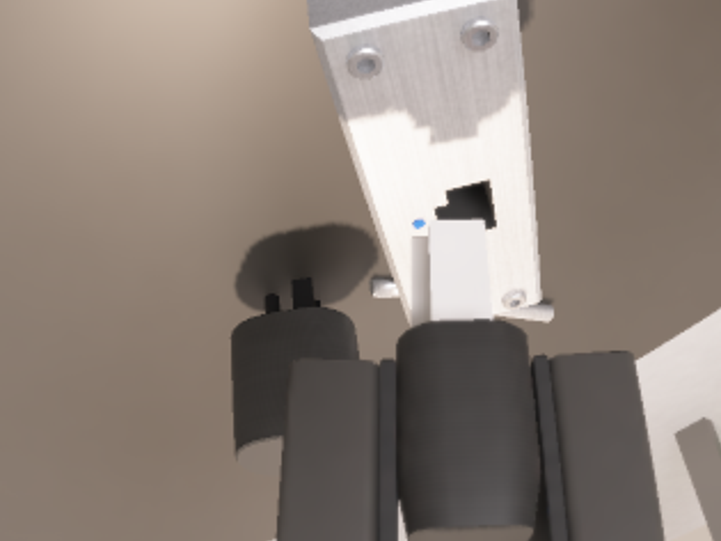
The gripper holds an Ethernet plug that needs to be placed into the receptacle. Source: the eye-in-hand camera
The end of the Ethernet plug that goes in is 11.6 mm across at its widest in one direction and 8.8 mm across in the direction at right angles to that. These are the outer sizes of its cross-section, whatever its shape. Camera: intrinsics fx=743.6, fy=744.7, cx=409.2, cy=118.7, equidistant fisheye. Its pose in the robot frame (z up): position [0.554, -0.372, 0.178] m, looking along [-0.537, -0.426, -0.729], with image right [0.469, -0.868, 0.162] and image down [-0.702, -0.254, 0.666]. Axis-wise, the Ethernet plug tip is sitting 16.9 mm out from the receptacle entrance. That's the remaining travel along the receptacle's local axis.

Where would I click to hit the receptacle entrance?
(471, 209)
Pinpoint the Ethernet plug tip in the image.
(454, 246)
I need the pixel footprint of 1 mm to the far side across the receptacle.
4.0
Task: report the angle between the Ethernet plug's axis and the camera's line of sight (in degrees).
55
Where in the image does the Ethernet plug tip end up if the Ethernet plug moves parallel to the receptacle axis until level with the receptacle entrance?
(430, 151)
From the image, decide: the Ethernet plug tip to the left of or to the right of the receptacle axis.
Left
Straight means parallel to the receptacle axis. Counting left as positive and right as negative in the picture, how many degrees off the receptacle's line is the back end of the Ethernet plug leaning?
9°
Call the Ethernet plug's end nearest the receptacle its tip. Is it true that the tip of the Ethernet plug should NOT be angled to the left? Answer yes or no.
no
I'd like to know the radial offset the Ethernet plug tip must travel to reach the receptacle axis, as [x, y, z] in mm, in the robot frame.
[-8.8, -12.6, 0.0]
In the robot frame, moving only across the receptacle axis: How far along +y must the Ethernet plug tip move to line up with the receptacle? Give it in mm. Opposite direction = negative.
-12.6
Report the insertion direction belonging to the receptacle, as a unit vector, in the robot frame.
[0.00, 0.00, -1.00]
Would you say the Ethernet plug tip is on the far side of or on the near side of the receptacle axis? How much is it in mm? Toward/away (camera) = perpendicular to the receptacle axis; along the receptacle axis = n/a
14.9 mm to the near side
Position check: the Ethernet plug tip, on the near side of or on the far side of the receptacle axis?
Near side
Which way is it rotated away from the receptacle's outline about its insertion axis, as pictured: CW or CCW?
CW
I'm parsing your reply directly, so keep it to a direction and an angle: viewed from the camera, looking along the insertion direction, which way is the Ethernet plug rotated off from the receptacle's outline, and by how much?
clockwise 9°
